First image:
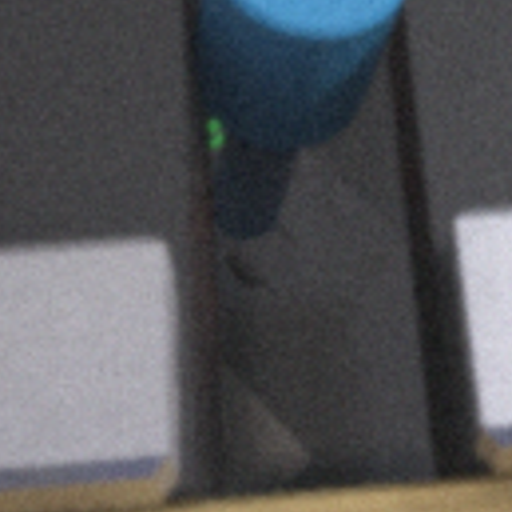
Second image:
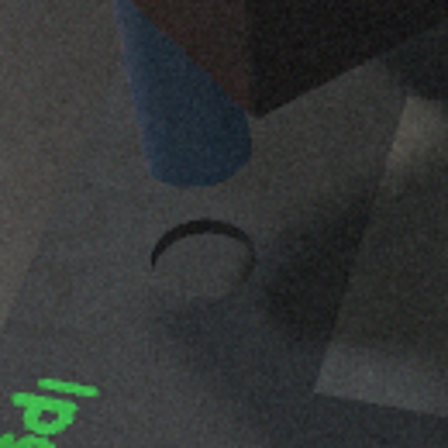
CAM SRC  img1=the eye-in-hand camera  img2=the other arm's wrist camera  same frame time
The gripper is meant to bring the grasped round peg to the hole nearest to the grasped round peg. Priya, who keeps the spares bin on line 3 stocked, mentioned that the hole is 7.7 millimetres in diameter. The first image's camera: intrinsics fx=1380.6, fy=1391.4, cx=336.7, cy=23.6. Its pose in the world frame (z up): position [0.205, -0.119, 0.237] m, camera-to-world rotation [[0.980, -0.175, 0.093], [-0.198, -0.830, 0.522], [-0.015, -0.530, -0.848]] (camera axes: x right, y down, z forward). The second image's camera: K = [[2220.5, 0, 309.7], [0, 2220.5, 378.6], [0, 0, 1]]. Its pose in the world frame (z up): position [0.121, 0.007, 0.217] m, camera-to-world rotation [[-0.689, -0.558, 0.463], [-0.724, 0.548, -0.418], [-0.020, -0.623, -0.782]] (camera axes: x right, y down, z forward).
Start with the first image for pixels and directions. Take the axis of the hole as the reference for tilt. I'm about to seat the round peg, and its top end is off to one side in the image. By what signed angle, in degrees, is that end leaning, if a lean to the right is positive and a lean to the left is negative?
10°
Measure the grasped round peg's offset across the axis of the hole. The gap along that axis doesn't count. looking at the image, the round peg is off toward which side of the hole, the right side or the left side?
the left side
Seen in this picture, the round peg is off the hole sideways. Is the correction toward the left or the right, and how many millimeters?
Toward the right, 1 mm
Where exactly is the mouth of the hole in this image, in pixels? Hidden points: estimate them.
[261, 254]
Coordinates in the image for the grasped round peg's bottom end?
[244, 208]
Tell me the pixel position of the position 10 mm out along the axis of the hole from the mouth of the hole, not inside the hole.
[255, 216]
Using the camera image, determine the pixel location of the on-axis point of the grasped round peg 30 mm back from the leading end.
[283, 57]
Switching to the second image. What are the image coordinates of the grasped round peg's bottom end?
[199, 158]
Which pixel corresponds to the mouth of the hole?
[204, 258]
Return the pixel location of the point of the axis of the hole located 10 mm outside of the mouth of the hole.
[195, 162]
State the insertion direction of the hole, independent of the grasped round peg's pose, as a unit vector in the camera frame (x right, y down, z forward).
[0.02, 0.62, 0.78]
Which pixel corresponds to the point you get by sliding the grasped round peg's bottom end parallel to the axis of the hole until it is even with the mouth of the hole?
[209, 268]
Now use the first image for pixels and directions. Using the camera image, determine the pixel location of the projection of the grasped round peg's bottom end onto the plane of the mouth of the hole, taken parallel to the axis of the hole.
[251, 252]
